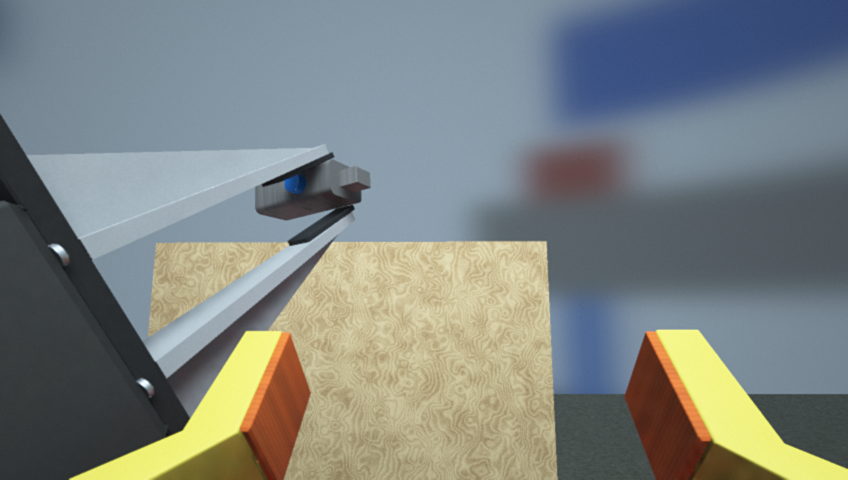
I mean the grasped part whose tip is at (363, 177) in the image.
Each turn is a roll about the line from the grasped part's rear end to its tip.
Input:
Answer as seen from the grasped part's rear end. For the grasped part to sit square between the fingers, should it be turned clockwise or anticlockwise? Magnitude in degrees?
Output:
32 degrees clockwise

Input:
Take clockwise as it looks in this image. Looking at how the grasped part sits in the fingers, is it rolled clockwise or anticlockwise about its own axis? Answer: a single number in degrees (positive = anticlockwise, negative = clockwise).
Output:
-32
